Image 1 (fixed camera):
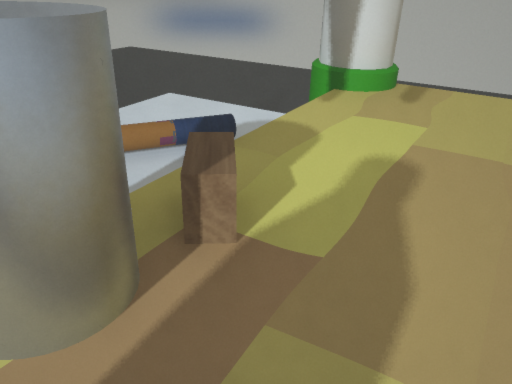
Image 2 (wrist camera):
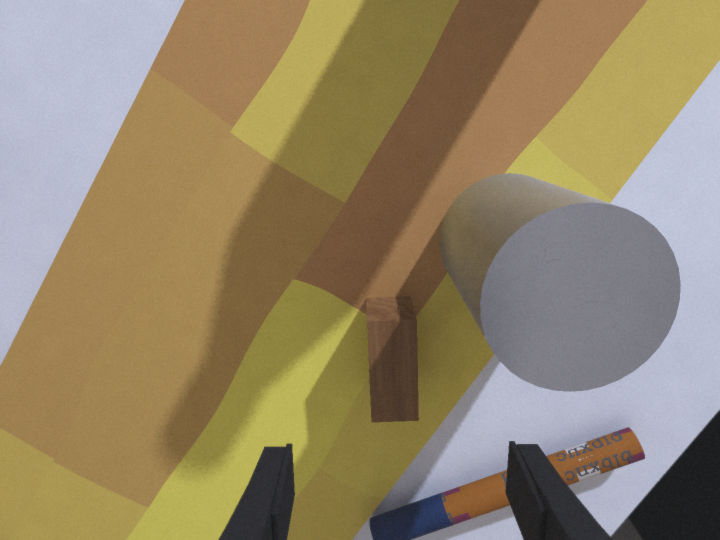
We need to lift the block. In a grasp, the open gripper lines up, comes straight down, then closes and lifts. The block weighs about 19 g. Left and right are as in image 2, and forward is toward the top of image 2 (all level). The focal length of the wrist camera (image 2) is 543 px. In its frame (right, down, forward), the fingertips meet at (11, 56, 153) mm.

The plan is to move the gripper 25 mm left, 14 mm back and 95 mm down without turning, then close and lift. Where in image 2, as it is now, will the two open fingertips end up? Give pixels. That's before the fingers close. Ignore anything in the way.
(265, 365) and (397, 364)

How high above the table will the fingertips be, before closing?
18 mm

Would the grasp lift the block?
No.

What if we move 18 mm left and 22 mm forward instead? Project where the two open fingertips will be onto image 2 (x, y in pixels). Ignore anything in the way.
(223, 398) and (445, 396)

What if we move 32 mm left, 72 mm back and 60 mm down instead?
(239, 527) and (381, 525)

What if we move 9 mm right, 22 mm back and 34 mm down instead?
(332, 461) and (502, 460)

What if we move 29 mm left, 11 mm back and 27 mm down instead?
(218, 446) and (397, 444)

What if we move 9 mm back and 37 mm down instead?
(306, 427) and (477, 425)

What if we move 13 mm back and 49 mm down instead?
(310, 416) and (470, 414)

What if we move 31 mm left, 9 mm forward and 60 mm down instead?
(231, 350) and (388, 348)

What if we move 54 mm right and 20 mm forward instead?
(488, 404) and (709, 402)
